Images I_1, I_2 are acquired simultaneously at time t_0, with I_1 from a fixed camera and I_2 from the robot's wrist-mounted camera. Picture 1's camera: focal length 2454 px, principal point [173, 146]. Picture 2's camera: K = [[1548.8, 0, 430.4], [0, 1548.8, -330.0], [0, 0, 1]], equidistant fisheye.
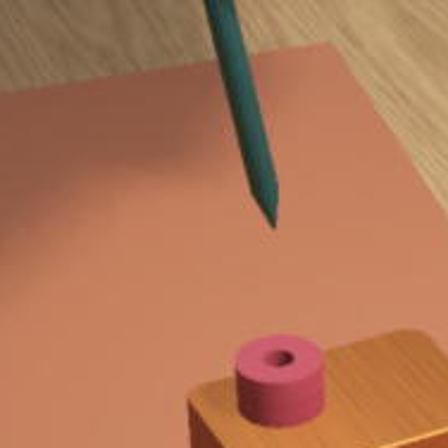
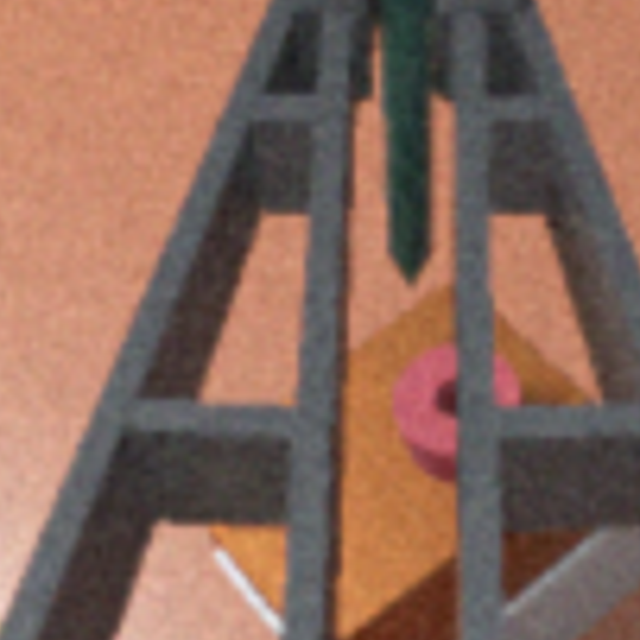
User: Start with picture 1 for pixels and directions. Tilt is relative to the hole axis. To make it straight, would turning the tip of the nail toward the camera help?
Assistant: No

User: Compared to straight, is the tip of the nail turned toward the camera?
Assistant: Yes

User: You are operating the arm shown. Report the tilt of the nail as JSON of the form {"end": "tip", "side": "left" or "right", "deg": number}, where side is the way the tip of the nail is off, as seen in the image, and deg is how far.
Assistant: {"end": "tip", "side": "right", "deg": 10}

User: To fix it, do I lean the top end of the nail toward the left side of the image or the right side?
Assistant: Right side

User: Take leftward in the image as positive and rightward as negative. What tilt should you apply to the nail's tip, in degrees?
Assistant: 10°
